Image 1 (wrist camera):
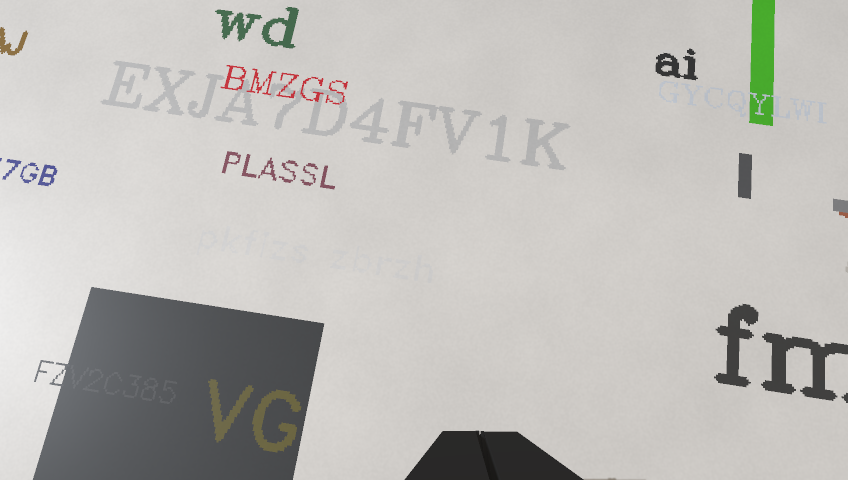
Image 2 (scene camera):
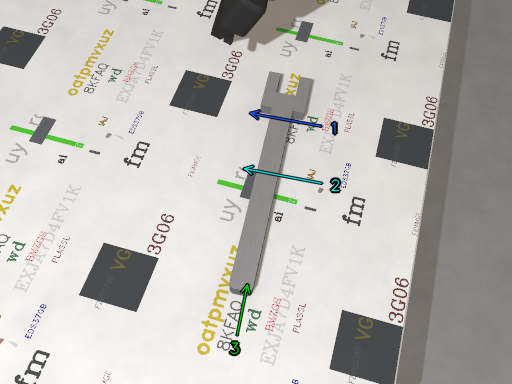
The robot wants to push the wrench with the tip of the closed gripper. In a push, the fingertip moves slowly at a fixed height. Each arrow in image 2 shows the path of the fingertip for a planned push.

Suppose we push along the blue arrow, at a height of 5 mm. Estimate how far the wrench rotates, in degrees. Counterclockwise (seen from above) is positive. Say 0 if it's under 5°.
19

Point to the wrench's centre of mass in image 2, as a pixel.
[270, 163]
